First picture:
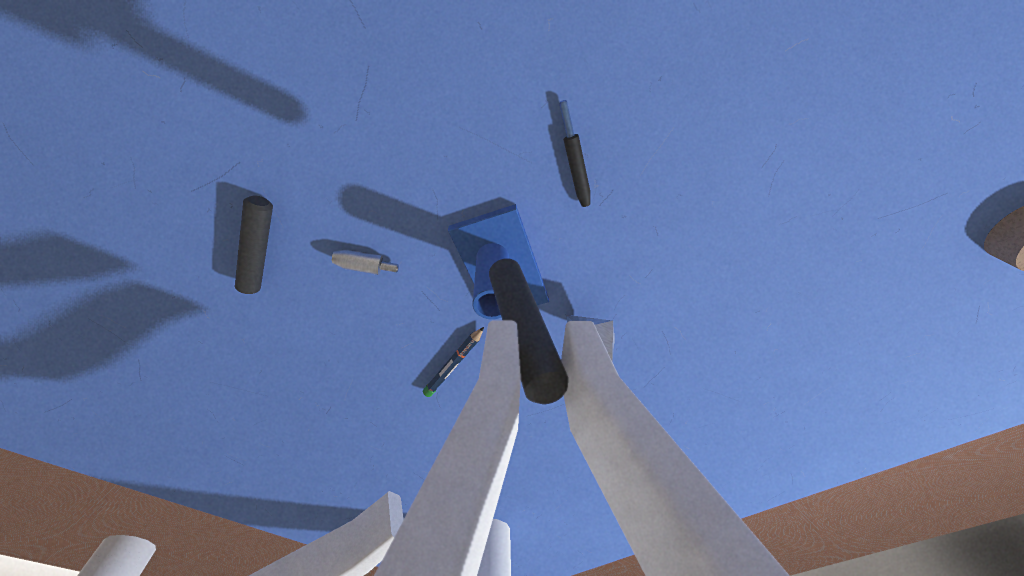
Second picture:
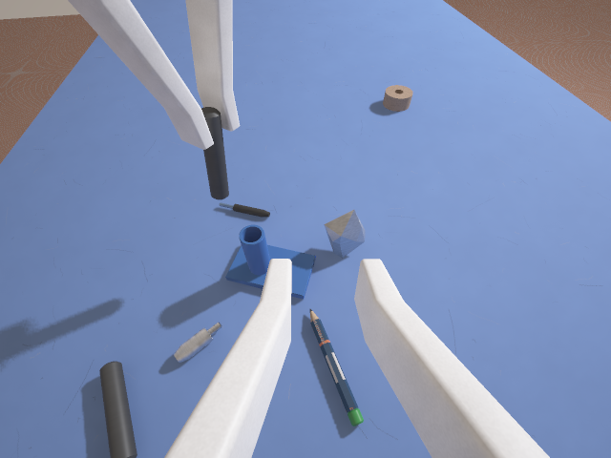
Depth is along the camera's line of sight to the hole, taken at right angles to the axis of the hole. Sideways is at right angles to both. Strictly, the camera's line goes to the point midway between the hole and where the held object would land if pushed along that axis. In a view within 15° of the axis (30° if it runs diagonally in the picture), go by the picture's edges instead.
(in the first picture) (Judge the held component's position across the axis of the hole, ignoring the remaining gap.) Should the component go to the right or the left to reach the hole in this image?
The left

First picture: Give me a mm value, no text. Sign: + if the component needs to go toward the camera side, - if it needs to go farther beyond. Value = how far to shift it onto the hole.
-33.9

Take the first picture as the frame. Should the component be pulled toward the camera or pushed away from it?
pushed

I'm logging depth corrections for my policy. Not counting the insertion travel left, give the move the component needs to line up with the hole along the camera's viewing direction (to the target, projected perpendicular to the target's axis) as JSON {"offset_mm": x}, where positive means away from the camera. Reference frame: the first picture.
{"offset_mm": 33.9}

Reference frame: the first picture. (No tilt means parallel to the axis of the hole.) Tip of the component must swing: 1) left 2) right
2

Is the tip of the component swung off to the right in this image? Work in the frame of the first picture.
No.
